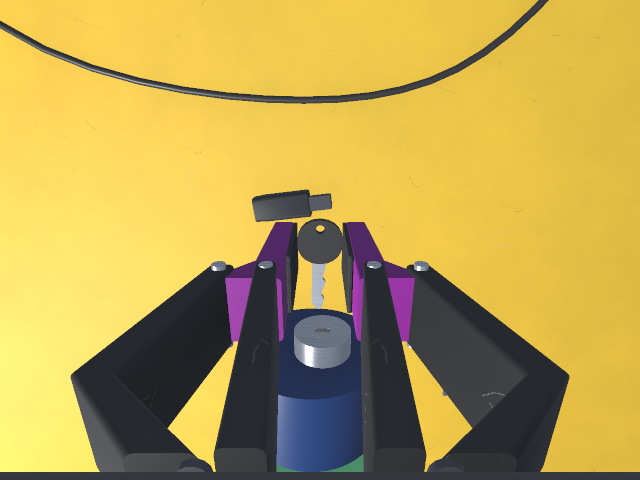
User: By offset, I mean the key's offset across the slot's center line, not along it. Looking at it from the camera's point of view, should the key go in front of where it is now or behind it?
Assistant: front

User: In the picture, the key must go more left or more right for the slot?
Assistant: More right

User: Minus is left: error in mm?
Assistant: -2.0 mm

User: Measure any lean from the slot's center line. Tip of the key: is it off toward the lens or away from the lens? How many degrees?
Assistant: Toward the lens, 2°
